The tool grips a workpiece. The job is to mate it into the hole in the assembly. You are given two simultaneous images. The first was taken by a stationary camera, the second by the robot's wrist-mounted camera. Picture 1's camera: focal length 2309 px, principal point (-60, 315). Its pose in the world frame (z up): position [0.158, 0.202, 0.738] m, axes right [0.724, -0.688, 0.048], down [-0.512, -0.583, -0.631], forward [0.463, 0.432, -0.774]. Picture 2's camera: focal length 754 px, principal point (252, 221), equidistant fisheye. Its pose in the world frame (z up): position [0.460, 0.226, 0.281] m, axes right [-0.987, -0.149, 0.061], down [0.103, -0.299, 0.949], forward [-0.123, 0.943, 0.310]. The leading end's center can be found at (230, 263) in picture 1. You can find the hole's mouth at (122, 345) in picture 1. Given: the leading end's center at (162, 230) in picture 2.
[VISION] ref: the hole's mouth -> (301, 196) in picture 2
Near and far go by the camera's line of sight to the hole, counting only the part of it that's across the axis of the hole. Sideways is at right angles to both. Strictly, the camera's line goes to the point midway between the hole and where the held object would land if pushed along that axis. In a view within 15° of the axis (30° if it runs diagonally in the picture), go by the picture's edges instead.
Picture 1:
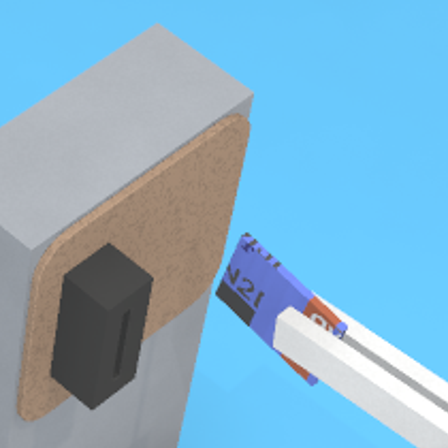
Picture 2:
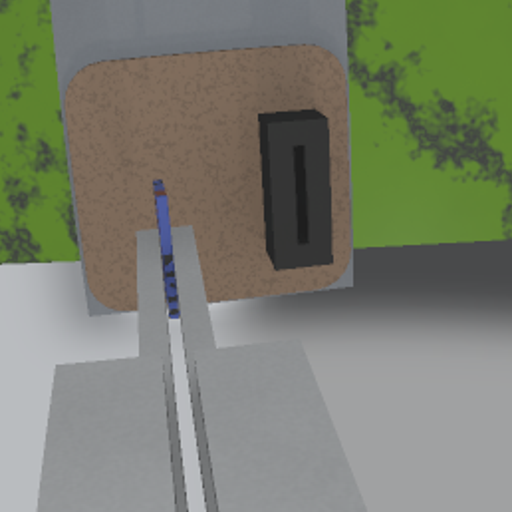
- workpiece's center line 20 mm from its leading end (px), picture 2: (165, 247)
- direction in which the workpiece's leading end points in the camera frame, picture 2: [-0.15, -0.15, 0.98]
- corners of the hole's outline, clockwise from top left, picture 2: (294, 146), (304, 145), (308, 243), (298, 244)
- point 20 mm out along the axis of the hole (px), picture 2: (321, 221)

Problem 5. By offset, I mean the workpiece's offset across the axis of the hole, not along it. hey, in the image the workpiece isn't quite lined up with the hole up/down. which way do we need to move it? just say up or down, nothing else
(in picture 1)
down

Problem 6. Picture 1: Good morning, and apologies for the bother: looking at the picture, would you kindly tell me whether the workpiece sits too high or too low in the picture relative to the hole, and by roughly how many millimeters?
Too high, by 30 mm

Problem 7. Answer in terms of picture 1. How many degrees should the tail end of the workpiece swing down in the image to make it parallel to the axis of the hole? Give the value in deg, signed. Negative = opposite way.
-5

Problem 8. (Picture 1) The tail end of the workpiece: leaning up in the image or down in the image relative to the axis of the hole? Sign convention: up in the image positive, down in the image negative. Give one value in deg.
-5

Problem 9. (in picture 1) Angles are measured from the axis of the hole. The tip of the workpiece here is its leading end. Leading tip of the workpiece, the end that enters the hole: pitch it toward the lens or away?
Away
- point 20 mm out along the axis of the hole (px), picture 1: (187, 398)
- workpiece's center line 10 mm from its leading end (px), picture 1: (261, 292)
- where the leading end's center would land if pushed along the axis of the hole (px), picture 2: (162, 228)
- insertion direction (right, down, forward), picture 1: [-0.69, -0.58, 0.43]

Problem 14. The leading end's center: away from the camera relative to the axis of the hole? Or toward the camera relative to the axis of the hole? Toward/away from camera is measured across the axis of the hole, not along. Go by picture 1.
away

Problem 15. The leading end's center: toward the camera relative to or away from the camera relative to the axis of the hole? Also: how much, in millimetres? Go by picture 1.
16 mm away
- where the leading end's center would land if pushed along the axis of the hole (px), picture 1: (224, 258)

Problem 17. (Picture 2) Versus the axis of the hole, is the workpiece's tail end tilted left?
no

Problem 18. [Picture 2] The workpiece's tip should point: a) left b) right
b

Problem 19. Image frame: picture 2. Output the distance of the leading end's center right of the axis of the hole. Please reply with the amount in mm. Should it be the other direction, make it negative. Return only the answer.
-33

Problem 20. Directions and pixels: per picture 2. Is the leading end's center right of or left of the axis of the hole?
left
